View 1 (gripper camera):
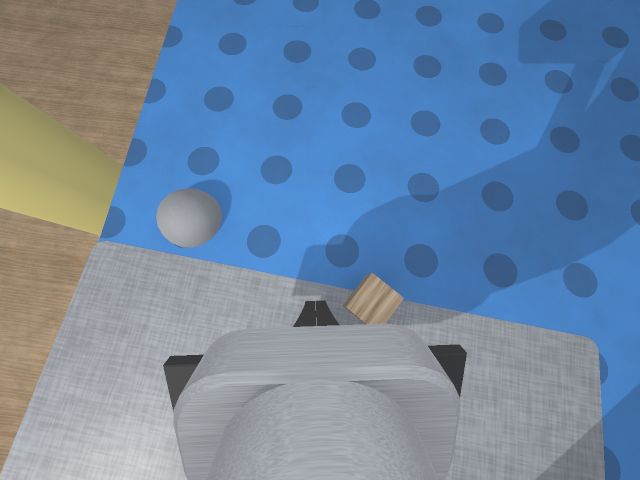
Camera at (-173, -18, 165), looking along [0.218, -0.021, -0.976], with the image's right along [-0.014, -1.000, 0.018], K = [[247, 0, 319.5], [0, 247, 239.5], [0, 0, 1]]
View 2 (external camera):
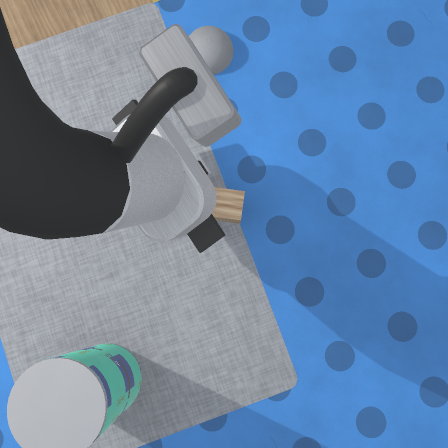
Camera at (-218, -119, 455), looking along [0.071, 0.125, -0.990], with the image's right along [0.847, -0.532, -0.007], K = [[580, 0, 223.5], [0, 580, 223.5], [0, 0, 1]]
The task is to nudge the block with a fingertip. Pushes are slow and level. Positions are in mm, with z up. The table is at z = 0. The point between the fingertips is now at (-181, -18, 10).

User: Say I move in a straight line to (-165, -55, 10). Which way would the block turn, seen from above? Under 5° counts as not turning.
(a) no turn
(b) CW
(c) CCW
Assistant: b

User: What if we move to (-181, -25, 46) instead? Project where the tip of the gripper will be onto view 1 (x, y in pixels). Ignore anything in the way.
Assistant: (331, 314)

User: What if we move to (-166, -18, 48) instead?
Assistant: (315, 280)

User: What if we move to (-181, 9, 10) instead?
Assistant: (270, 311)
